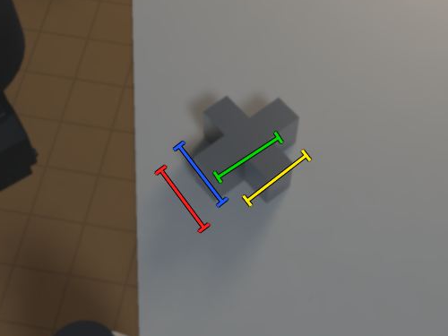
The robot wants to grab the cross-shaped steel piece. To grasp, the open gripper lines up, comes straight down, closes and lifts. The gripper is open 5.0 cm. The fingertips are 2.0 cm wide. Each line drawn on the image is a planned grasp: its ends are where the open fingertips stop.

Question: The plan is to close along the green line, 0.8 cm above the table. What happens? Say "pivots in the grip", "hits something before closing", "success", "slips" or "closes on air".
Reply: hits something before closing
